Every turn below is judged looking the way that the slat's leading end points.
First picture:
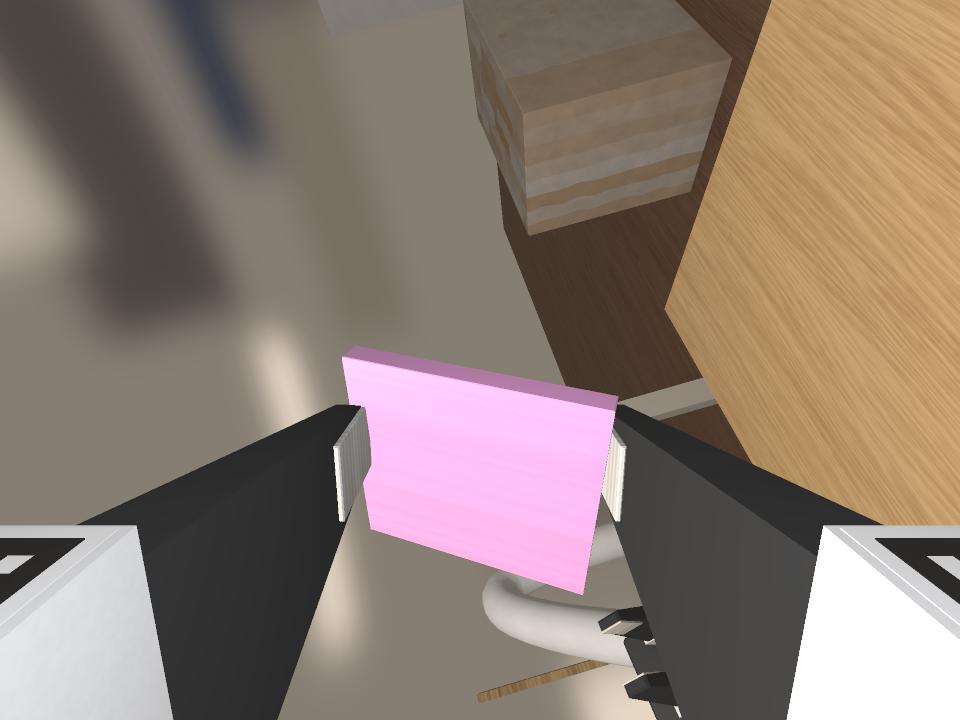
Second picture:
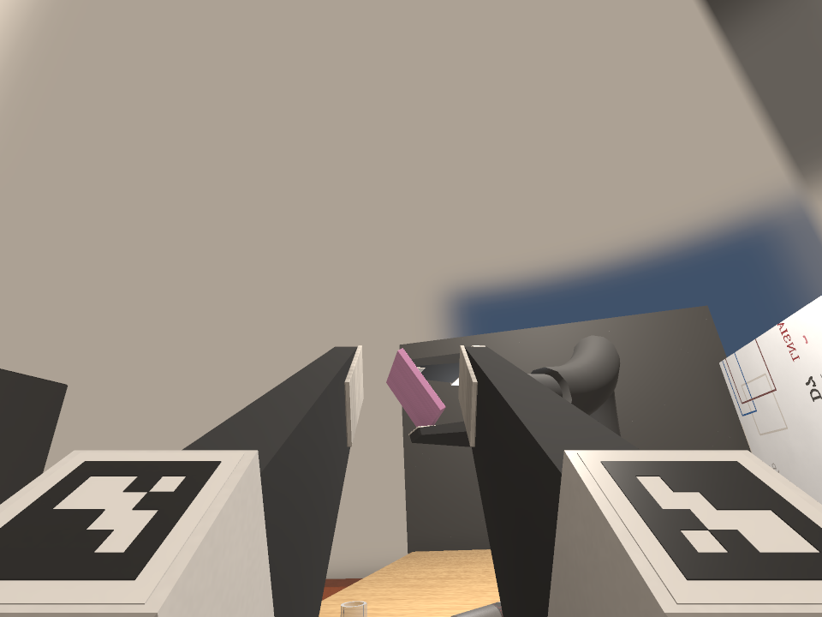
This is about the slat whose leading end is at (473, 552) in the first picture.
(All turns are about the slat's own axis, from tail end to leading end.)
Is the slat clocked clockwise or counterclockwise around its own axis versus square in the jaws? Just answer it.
Clockwise

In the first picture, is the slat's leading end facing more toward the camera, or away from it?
Away

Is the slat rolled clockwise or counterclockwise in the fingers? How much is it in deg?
Clockwise, 19.8°
